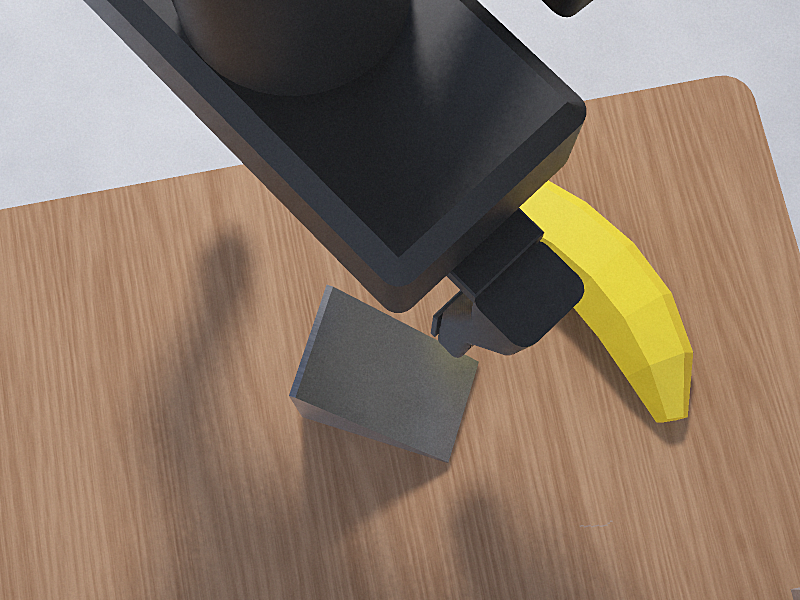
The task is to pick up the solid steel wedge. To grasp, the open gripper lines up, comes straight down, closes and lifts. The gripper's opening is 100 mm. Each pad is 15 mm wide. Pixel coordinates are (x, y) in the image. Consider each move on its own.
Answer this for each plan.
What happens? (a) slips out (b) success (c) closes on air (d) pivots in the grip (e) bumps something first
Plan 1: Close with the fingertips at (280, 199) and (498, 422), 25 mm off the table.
a
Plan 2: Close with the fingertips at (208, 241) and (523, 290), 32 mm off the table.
c
